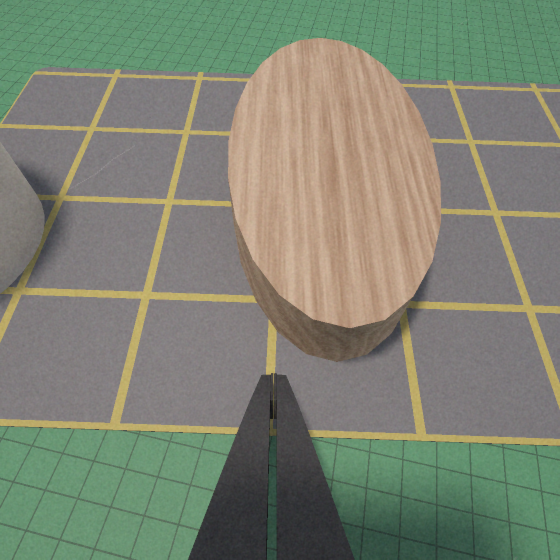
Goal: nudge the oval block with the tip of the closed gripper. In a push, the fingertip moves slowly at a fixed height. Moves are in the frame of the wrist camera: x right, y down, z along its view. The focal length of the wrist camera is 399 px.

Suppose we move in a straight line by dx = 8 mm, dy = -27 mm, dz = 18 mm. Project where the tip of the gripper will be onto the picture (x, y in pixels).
[296, 296]

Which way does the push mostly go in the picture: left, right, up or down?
up

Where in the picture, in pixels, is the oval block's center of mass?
[327, 168]

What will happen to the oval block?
It slides along with almost no turn.

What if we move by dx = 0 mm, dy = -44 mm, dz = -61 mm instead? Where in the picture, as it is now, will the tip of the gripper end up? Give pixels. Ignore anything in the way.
[268, 213]

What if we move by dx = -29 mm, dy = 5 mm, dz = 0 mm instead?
[182, 396]
